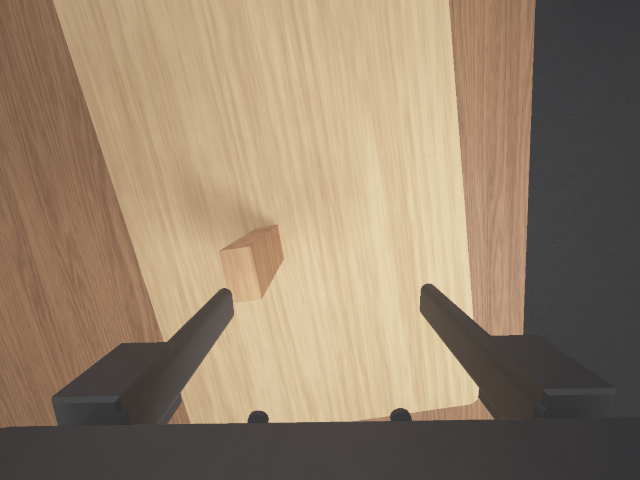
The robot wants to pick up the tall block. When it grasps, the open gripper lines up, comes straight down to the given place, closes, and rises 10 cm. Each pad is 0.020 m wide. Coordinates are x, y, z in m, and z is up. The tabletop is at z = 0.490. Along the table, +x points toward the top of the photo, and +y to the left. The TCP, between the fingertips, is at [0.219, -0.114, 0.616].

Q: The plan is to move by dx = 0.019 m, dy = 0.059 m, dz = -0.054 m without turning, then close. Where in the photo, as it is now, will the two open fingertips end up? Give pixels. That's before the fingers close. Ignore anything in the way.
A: [179, 249] and [318, 245]

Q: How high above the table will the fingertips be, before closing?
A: 0.072 m

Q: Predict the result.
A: It's held firmly, and lifts cleanly.

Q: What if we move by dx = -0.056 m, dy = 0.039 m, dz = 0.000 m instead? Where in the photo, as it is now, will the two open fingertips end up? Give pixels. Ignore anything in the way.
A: [178, 386] and [350, 383]

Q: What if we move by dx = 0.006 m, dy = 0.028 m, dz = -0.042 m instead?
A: [215, 270] and [361, 267]

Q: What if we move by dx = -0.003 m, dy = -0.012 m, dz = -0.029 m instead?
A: [264, 288] and [421, 285]

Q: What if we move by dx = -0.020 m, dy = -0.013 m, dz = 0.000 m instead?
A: [257, 334] and [439, 331]
